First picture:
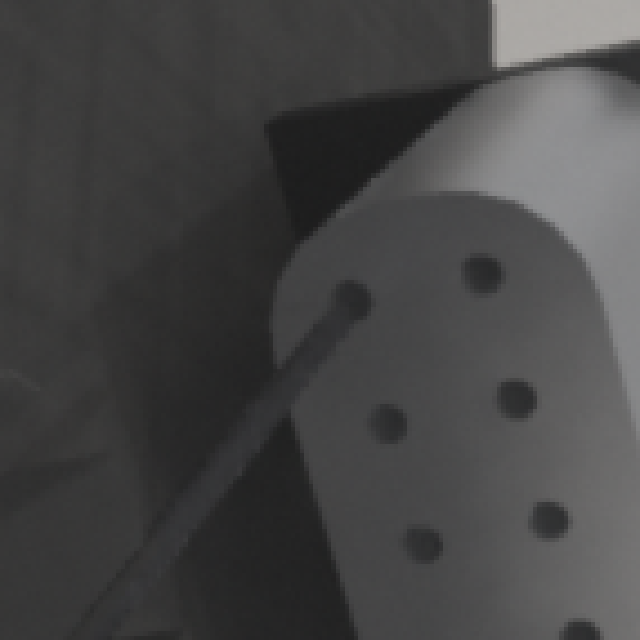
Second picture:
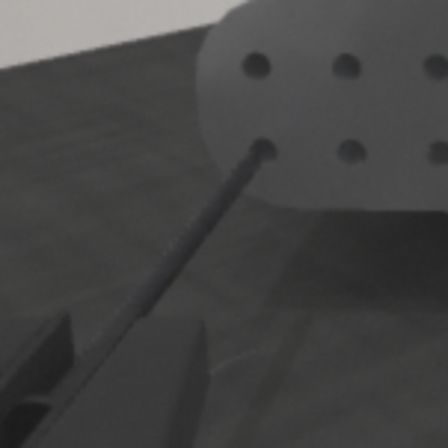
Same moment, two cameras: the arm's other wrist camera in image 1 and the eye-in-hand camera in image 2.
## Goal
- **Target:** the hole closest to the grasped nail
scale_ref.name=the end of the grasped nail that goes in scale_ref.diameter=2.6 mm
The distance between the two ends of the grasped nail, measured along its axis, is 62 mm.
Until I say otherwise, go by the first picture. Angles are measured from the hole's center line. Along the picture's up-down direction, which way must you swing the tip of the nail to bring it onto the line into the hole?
Downward
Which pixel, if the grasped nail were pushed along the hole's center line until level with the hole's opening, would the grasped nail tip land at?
[355, 299]
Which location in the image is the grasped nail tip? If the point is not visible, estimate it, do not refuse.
[352, 303]
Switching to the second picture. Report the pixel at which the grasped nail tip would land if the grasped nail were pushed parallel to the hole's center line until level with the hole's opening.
[262, 148]
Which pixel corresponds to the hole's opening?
[263, 151]
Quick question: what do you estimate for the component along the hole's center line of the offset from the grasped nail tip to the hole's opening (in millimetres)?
1 mm
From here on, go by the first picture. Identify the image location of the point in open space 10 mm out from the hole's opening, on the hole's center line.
[312, 341]
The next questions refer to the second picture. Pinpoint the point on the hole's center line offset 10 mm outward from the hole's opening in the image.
[235, 182]
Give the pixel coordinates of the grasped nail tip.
[259, 151]
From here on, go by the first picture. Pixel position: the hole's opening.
[350, 301]
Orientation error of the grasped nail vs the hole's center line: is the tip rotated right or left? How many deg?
0°
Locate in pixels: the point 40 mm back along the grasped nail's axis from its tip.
[171, 529]
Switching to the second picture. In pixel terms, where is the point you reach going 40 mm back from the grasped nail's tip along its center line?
[140, 302]
